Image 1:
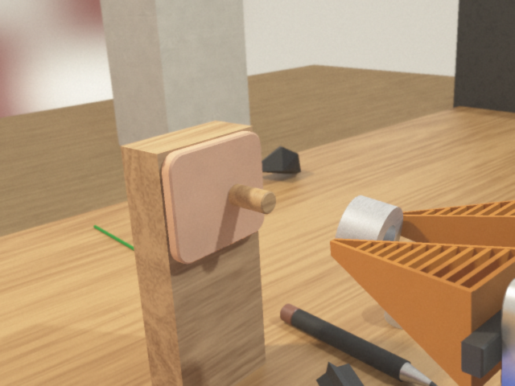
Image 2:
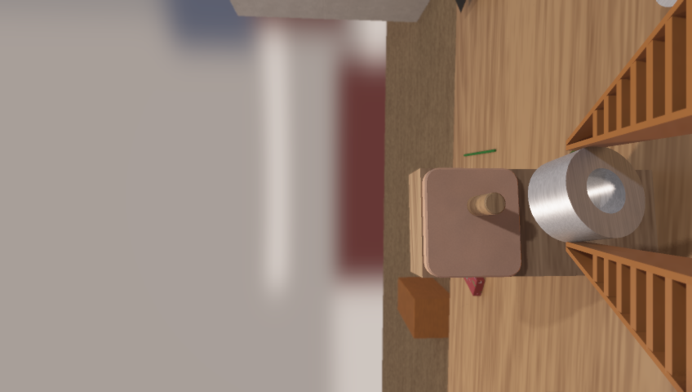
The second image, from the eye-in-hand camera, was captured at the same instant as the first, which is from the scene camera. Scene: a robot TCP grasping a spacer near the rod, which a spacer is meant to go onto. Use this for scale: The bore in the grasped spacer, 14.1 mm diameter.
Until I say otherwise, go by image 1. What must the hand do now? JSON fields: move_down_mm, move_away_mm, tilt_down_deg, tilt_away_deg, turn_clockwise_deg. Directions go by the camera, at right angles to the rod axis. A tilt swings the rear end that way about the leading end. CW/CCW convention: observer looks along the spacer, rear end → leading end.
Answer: {"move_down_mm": -2.3, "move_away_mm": 1.1, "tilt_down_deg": -4, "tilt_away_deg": -11, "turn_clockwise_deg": 0}
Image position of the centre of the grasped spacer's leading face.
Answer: (350, 229)
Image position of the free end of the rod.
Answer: (269, 203)
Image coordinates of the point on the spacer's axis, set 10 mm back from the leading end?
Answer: (373, 237)
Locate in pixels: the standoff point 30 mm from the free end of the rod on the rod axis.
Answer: (323, 216)
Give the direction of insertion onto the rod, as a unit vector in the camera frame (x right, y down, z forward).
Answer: [-0.74, -0.18, 0.65]
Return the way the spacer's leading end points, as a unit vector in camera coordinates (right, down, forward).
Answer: [-0.82, -0.28, 0.50]
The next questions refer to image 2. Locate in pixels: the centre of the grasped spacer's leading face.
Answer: (563, 200)
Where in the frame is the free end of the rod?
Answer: (495, 203)
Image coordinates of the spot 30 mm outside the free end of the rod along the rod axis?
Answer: (533, 198)
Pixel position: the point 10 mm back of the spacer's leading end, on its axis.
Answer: (588, 194)
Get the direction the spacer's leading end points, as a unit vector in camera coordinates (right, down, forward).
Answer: [-0.21, 0.21, 0.95]
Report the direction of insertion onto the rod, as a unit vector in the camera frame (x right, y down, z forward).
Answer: [-0.07, 0.08, 0.99]
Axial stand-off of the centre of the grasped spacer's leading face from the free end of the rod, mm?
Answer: 45 mm
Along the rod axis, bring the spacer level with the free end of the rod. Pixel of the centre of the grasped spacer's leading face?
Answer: (499, 207)
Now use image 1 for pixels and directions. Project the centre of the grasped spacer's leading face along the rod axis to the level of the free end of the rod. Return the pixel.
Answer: (266, 207)
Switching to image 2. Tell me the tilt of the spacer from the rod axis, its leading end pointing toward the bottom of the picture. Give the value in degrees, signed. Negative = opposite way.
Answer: 6
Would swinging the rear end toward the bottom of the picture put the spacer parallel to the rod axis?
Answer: yes
